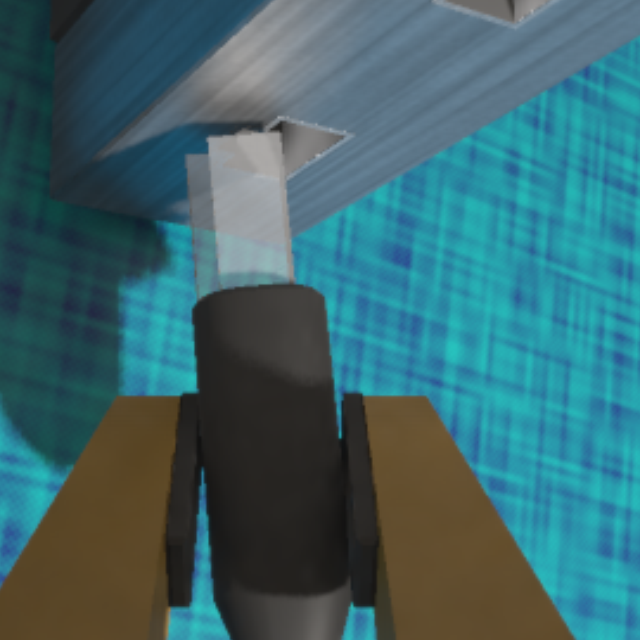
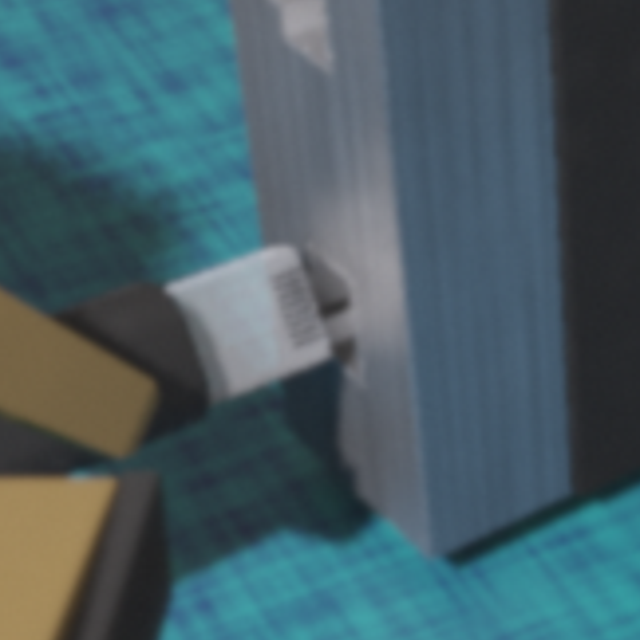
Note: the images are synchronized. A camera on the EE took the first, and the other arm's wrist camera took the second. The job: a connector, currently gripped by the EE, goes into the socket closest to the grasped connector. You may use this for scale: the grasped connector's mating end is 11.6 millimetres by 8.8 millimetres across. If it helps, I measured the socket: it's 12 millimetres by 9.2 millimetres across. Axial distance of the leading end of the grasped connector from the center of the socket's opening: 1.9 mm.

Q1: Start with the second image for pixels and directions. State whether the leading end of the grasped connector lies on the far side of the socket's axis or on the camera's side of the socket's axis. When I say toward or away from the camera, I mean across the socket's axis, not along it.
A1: far side
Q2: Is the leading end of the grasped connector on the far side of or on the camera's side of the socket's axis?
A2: far side
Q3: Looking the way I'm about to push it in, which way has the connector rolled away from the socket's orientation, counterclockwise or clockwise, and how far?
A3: Counterclockwise, 29.8°.
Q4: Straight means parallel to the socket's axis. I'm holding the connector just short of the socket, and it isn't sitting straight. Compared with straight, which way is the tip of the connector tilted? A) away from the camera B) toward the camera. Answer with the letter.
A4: A
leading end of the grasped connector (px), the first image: (245, 160)
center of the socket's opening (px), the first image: (281, 150)
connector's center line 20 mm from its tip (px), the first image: (263, 362)
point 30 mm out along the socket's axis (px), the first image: (282, 456)
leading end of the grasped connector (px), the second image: (299, 302)
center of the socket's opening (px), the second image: (337, 315)
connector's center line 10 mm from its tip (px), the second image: (215, 334)
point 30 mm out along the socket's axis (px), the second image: (68, 427)
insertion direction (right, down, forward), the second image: [0.80, -0.39, 0.46]
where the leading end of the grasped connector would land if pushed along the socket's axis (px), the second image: (315, 295)
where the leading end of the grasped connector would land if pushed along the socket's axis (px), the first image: (245, 141)
